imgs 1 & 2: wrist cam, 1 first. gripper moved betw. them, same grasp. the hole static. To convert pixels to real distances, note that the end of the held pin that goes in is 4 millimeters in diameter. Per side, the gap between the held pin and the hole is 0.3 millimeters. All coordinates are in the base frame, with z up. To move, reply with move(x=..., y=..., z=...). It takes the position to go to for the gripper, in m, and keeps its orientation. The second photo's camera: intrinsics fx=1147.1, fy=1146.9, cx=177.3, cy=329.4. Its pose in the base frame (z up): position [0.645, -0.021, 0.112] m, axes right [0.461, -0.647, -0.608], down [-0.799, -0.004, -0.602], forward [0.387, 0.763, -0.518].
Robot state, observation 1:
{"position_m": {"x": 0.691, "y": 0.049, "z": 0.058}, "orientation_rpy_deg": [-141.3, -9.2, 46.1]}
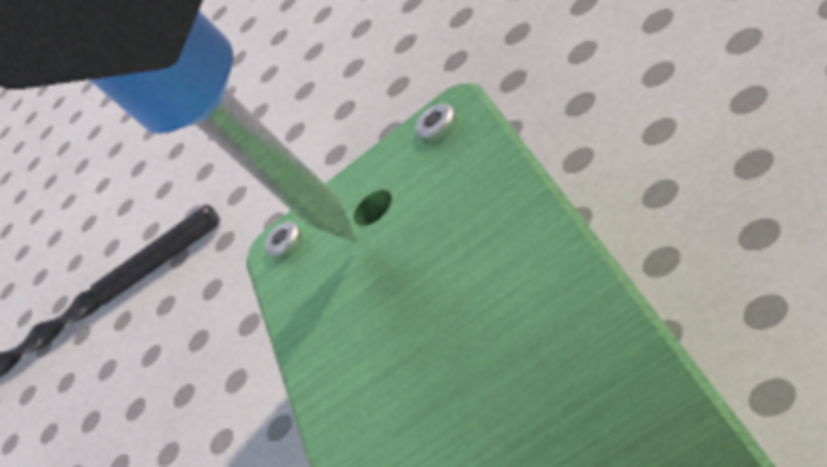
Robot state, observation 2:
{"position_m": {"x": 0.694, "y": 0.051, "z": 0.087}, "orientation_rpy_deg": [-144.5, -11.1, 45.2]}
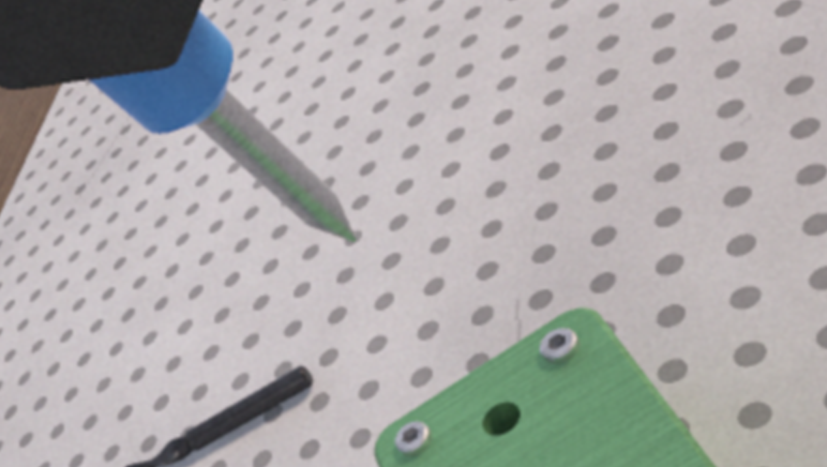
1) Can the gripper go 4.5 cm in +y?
move(x=0.694, y=0.096, z=0.087)
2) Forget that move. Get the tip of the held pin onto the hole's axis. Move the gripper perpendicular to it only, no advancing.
move(x=0.694, y=0.051, z=0.087)
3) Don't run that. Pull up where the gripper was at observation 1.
{"x": 0.691, "y": 0.049, "z": 0.058}
